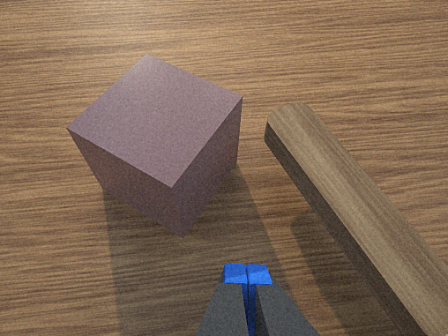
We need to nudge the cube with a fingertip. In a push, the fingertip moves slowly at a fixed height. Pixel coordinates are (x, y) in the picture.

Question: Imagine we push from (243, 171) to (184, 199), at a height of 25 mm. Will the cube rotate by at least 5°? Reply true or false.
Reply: true
